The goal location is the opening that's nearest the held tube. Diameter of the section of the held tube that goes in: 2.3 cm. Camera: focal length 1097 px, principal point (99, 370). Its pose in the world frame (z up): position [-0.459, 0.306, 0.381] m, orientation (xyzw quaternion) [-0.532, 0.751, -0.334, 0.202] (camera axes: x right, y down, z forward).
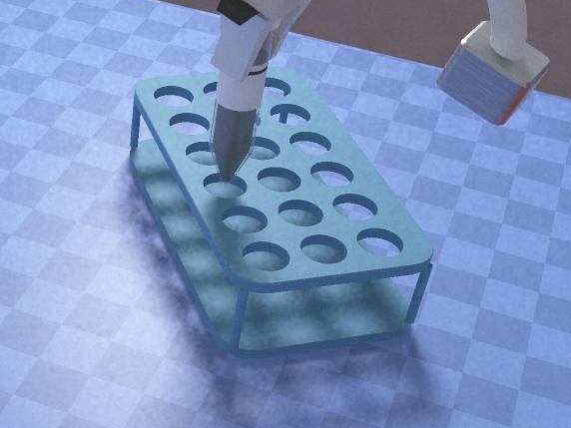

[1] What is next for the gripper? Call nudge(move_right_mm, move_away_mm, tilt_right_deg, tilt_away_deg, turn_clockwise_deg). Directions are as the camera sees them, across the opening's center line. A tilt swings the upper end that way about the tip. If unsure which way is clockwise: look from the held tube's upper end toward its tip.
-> nudge(0.0, -0.1, 0, 0, 0)
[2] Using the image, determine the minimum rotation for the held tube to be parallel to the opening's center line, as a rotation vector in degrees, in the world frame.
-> [0, 0, 0]
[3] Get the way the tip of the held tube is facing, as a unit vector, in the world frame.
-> [0.00, 0.00, -1.00]
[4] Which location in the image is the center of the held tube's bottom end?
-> (225, 180)
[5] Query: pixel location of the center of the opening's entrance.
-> (225, 185)
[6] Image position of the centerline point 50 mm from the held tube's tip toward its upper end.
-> (238, 96)
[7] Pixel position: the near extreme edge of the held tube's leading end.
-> (225, 183)
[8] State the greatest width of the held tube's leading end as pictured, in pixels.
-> 11 px
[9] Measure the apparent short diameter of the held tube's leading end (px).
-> 6 px
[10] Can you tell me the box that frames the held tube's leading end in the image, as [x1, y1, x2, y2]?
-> [220, 177, 231, 183]
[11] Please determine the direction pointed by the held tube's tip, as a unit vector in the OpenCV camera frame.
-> [-0.05, 0.72, 0.70]
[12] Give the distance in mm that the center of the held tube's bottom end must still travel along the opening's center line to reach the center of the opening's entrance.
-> 2.9 mm
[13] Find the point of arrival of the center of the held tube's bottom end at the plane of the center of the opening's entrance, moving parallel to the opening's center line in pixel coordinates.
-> (225, 184)
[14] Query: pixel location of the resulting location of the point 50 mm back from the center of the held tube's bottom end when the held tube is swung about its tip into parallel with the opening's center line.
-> (239, 96)
